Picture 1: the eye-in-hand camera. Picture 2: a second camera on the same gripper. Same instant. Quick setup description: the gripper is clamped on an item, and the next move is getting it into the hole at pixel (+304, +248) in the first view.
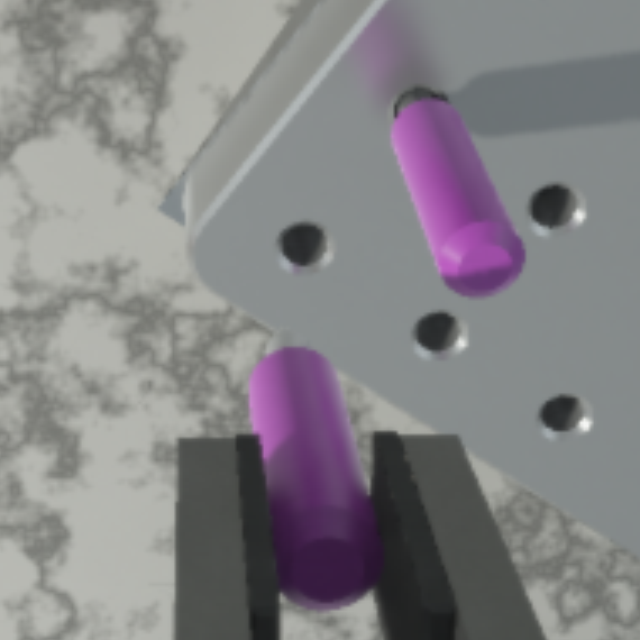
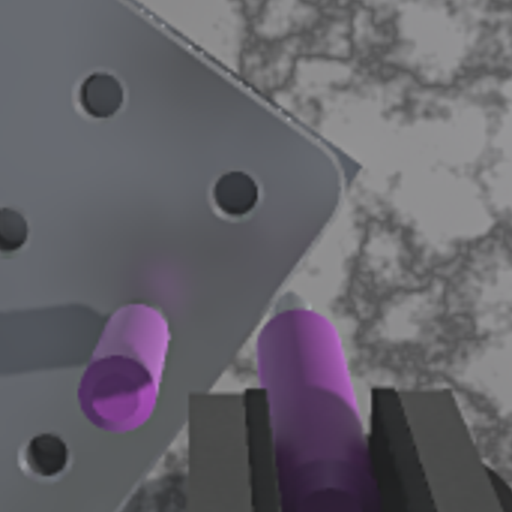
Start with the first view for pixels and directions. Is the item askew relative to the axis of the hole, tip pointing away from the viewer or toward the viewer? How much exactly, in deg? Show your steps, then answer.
If it were straight, the item would be seen about 31° from end-on
It's seen about 20° from end-on
Its rear end leans 31 - 20 = 11° toward the viewer, so its tip points away from the viewer
So: away, 11 degrees
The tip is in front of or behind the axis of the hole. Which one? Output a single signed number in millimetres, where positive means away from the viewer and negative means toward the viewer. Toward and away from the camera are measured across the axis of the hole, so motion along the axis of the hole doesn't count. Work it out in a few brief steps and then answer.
Tip at [283, 329], hole at [304, 248]
Gap along the axis ≈ 40.3 mm
Pushed straight in, it lands at [262, 192]
Its miss has a component of 62.4 px toward the viewer
Scale that way ≈ 5.86 px/mm
Offset = 62.4 / 5.86 = 10.6 mm
So: -10.6
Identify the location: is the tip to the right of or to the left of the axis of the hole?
left
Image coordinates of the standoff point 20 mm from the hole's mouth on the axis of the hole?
[317, 313]
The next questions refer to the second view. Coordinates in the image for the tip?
[288, 292]
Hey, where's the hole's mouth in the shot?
[235, 194]
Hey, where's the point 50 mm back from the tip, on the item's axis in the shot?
[319, 466]
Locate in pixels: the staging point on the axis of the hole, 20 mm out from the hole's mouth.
[236, 206]
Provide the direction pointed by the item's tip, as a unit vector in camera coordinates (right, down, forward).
[-0.01, -0.30, 0.95]
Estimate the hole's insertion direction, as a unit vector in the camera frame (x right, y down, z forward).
[0.01, -0.12, 0.99]
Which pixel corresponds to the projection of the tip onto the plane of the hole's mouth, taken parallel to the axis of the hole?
[277, 252]
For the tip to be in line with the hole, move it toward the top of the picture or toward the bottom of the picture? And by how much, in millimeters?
up, 9.5 mm
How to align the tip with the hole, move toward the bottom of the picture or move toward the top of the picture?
up
